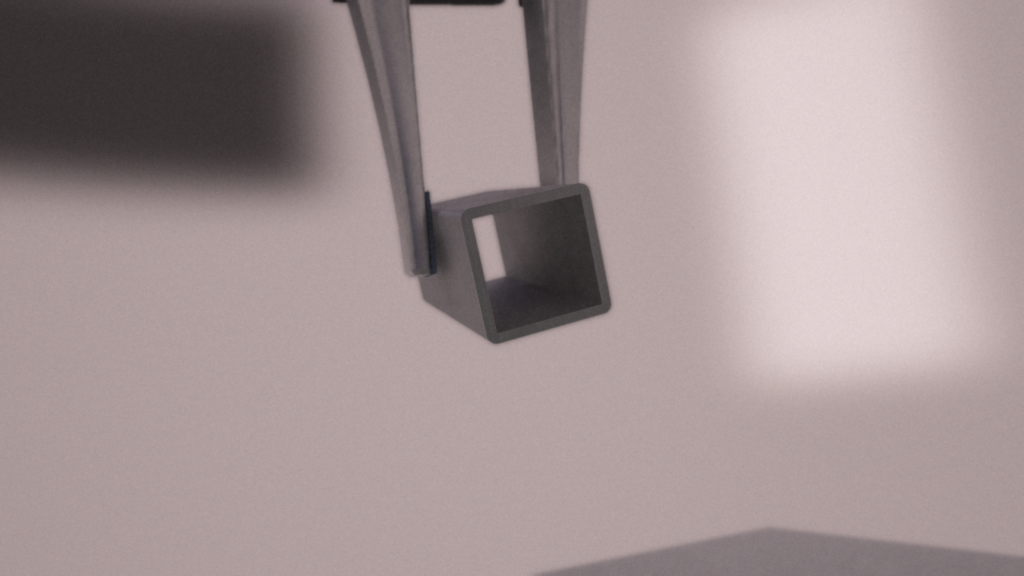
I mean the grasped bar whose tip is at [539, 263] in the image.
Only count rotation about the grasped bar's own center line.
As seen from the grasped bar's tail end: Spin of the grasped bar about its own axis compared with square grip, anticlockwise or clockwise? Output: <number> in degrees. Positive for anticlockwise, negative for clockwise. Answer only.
-10
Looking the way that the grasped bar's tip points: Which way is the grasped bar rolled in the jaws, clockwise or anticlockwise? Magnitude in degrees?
clockwise, 10°
